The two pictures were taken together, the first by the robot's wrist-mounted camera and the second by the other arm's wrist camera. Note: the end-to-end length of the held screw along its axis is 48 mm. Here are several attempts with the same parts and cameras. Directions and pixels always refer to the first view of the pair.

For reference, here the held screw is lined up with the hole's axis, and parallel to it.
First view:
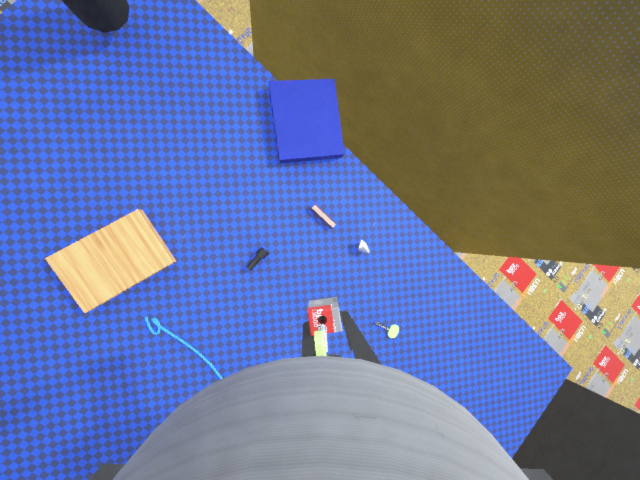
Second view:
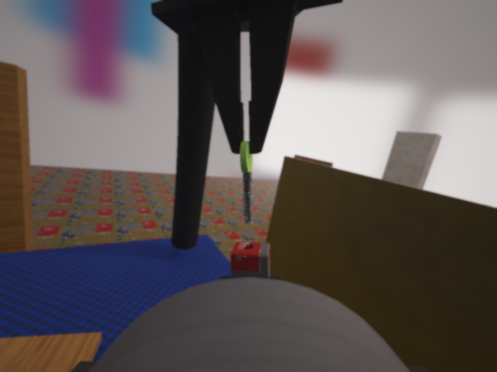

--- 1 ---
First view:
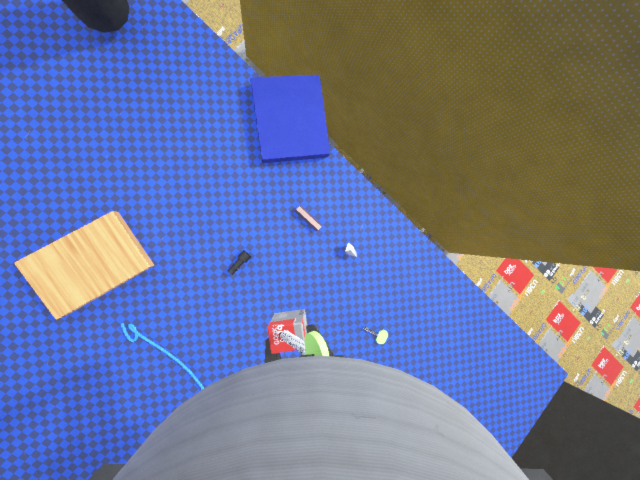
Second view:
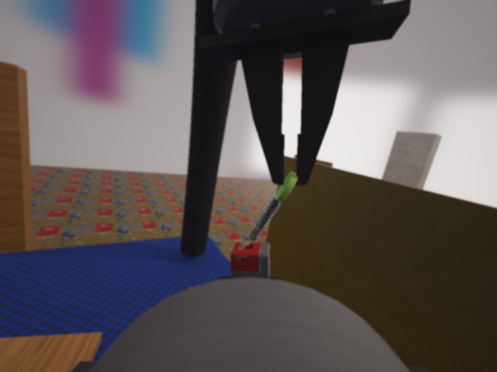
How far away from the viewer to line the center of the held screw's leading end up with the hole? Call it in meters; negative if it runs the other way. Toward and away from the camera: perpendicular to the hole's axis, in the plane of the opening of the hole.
0.0031

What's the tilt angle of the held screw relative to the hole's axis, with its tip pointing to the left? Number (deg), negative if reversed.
29

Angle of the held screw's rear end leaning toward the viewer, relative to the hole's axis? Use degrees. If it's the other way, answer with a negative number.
15
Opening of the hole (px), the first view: (283, 336)

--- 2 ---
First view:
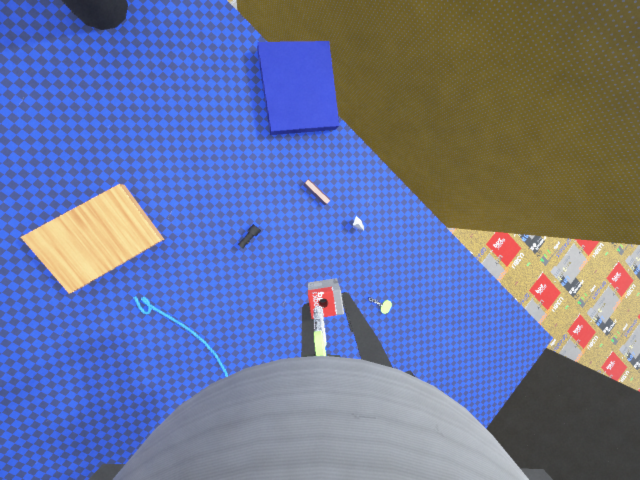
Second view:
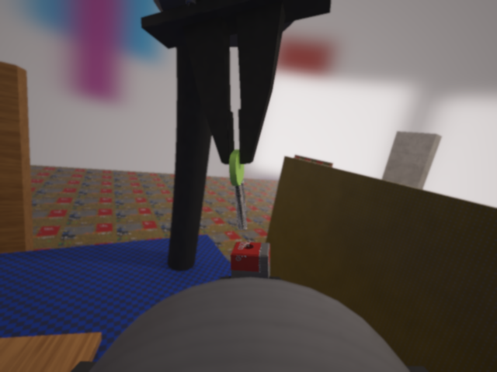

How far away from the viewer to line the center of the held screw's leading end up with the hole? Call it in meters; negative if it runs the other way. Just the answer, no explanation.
0.0004

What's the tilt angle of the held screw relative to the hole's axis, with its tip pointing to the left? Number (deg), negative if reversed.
0

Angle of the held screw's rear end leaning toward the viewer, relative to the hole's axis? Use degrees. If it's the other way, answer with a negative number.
-13
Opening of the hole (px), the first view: (323, 303)

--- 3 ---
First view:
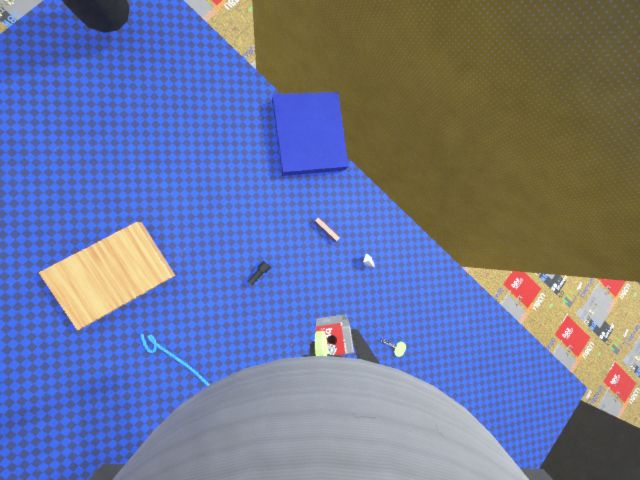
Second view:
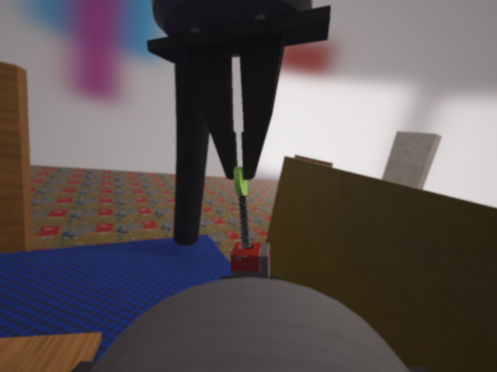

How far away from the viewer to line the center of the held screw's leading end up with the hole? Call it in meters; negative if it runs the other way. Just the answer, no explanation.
-0.0046

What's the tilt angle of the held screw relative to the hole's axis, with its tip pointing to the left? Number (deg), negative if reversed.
-7

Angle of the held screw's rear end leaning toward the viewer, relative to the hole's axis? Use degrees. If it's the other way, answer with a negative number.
15
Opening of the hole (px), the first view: (331, 340)
